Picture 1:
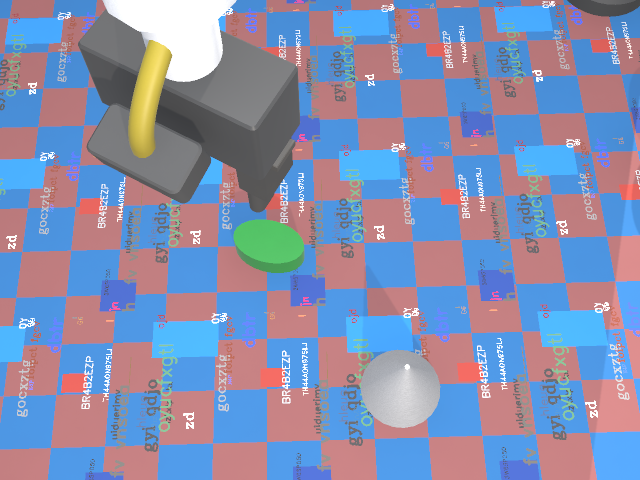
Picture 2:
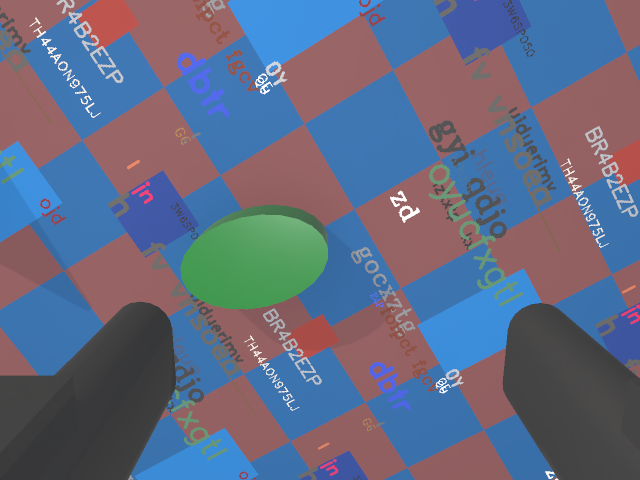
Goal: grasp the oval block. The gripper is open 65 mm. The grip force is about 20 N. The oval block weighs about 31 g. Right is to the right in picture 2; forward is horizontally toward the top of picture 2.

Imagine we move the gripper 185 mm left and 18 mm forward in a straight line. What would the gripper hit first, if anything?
Nothing
